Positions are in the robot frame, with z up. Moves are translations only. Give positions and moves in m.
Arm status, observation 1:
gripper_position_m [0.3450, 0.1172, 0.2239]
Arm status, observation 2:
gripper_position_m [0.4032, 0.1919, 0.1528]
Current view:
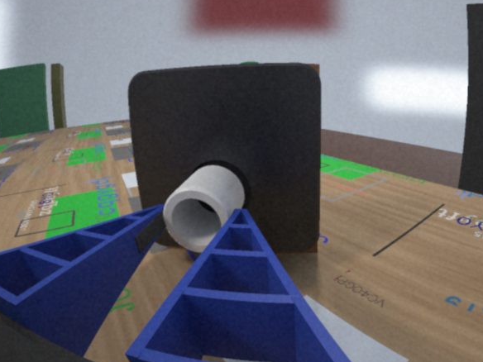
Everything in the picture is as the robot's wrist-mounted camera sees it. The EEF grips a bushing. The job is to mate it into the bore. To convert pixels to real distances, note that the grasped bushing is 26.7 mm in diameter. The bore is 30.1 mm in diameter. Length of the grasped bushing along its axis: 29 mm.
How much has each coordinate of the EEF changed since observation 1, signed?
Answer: [0.0582, 0.0747, -0.0711]
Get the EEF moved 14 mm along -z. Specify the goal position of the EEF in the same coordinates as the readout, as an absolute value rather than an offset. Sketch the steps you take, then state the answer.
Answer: Now at [0.4032, 0.1919, 0.1528]
Move by [0.0000, 0.0000, -0.0140]
x: 0.4032 + 0.0000 = 0.4032
y: 0.1919 + 0.0000 = 0.1919
z: 0.1528 - 0.0140 = 0.1388
Answer: [0.4032, 0.1919, 0.1388]
